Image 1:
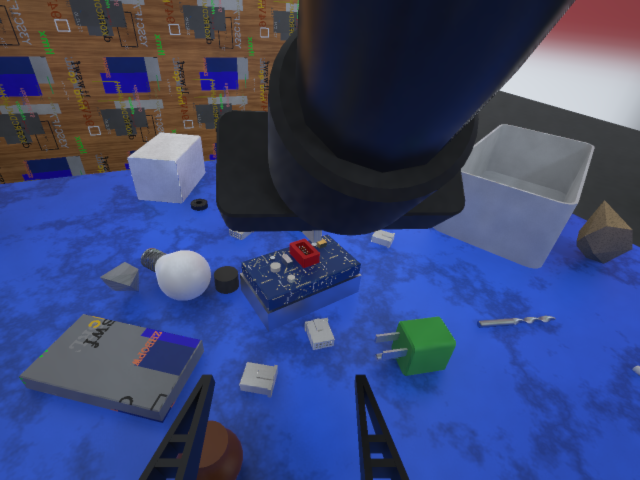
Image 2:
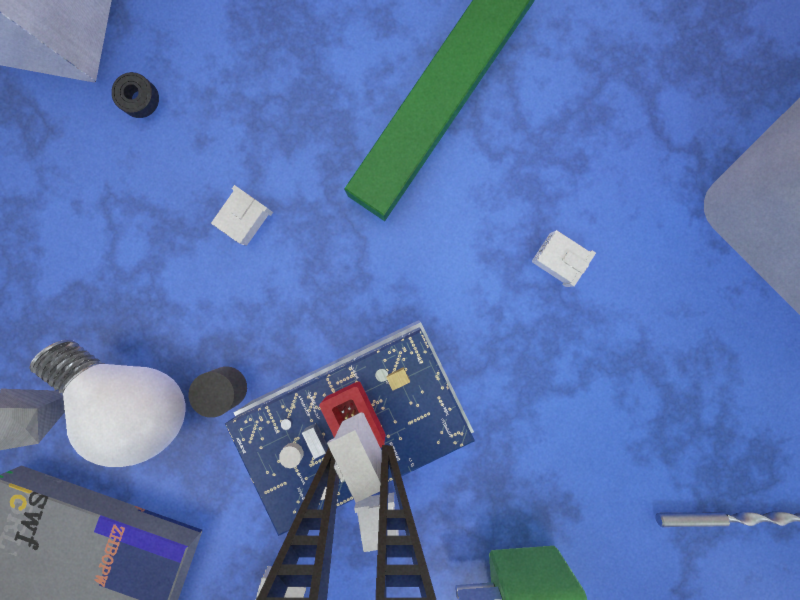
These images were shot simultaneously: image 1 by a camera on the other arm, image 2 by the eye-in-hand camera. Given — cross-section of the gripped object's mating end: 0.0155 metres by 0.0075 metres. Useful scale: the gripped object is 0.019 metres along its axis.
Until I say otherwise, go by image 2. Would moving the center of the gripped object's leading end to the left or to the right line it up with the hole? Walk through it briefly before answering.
Leading end at (362, 439), hole at (351, 424)
Gap along the axis ≈ 11.3 mm
Pushed straight in, it lands at (366, 427)
Its miss has a component of 14.3 px to the right
Scale that way ≈ 2.93 px/mm
Offset = 14.3 / 2.93 = 4.9 mm
=> Left
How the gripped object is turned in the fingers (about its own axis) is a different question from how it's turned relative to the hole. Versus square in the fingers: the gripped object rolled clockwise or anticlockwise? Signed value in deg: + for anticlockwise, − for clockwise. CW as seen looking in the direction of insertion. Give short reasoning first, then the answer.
Across its leading end, its midline runs from (351, 444) to (373, 433)
Square in the fingers, that would run from (350, 439) to (374, 439)
So it's rolled about 26° anticlockwise
=> 26
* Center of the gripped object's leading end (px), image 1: (311, 236)
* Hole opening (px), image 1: (304, 248)
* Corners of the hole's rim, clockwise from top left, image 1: (294, 244), (303, 241), (314, 252), (305, 255)
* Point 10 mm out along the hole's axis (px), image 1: (305, 237)
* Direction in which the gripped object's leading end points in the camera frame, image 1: [-0.07, 0.81, 0.58]
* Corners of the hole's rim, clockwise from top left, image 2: (331, 408), (352, 398), (372, 440), (351, 451)
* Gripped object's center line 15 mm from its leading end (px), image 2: (357, 459)
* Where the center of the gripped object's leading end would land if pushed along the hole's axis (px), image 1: (310, 248)
